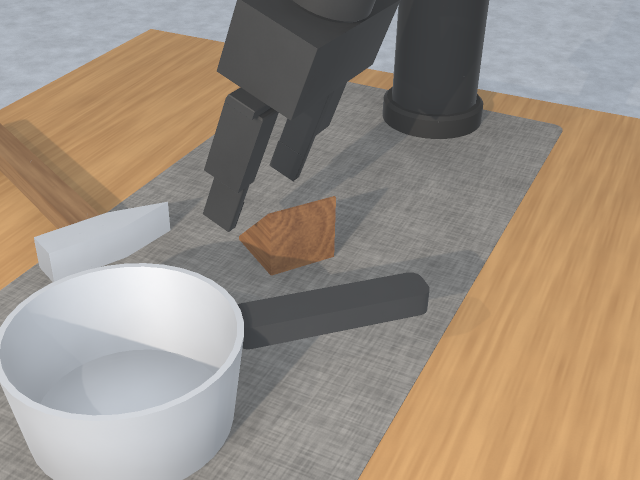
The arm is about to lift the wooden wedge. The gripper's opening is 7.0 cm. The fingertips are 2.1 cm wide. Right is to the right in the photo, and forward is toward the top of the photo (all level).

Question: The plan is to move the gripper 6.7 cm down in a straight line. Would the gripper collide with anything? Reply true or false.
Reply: true
